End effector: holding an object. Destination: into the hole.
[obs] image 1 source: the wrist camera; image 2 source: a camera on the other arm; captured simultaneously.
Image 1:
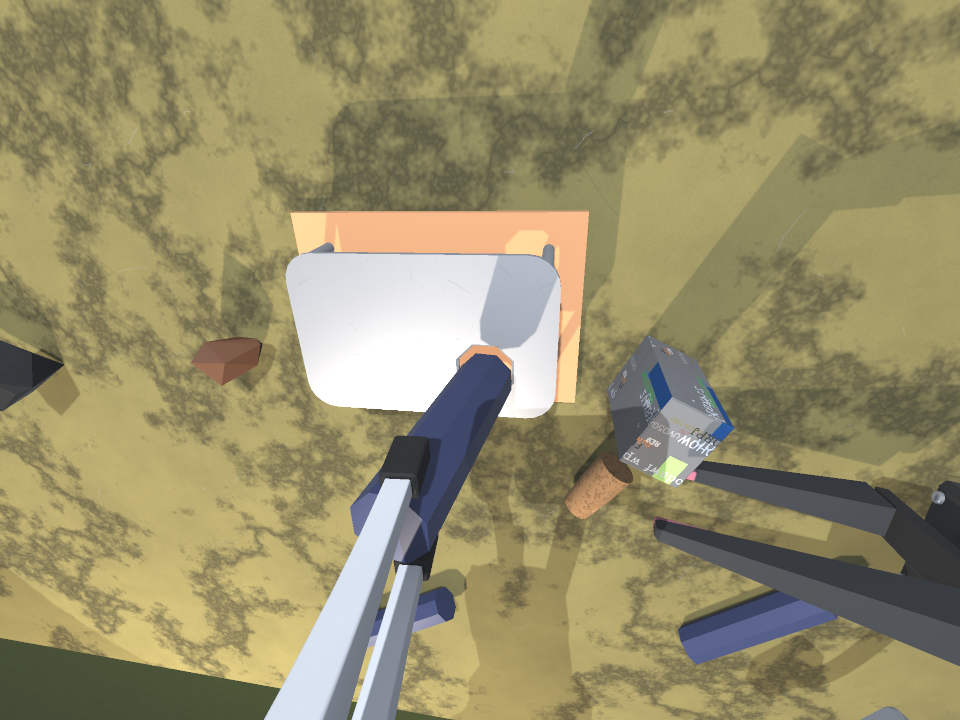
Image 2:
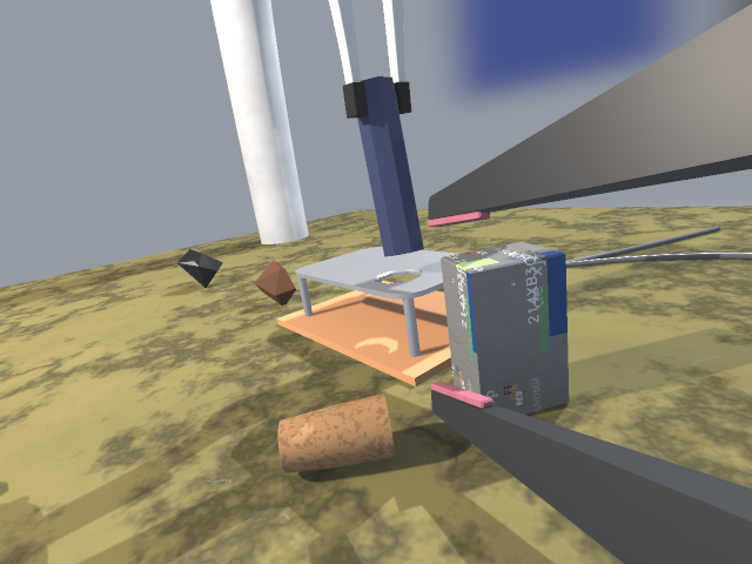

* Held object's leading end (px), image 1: (486, 377)
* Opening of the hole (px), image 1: (485, 371)
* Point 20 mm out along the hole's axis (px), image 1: (477, 396)
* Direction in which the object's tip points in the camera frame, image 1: [0.29, -0.40, 0.87]
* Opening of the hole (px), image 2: (399, 275)
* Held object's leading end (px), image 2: (404, 252)
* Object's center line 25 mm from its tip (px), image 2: (395, 203)
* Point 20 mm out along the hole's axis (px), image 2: (394, 238)
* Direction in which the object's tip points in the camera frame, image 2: [0.19, 0.97, 0.13]
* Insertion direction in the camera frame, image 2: [0.14, 0.95, 0.27]
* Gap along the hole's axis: 11.8 mm
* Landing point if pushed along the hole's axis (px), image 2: (407, 274)
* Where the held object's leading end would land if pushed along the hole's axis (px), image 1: (490, 363)

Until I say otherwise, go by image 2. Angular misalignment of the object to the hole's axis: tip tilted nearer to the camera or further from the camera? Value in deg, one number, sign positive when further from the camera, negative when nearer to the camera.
-8

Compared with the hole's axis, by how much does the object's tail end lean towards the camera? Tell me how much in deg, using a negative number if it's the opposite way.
-8

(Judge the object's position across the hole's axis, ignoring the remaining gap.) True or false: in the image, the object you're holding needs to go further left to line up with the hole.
True

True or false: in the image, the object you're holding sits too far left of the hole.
False

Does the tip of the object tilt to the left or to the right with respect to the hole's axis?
Right

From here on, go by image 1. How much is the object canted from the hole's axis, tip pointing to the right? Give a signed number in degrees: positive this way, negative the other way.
8

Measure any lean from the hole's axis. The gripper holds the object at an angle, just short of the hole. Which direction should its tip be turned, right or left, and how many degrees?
Left, 8 degrees

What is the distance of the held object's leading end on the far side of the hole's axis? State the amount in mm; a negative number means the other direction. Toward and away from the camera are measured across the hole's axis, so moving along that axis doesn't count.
-4.2
